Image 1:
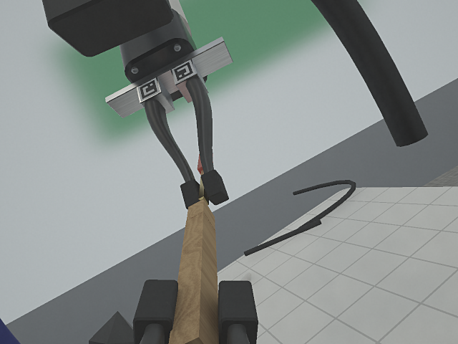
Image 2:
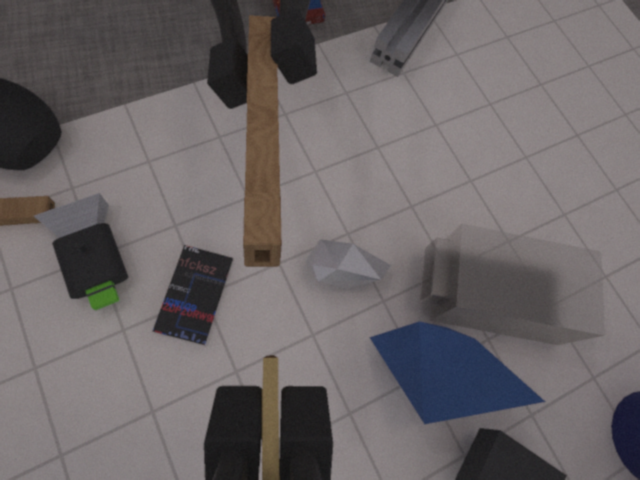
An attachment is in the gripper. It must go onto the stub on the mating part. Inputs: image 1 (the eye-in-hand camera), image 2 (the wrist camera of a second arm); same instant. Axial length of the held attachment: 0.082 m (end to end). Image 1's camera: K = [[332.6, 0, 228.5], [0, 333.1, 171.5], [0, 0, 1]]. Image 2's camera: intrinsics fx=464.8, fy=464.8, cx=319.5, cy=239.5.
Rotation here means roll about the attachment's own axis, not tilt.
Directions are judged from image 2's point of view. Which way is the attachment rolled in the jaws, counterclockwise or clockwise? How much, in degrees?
clockwise, 31°
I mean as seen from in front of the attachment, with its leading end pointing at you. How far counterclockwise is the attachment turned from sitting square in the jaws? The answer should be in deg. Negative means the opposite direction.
-31
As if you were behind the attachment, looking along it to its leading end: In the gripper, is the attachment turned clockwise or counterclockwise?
counterclockwise
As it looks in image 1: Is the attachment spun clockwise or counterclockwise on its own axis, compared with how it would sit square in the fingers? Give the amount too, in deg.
counterclockwise, 31°
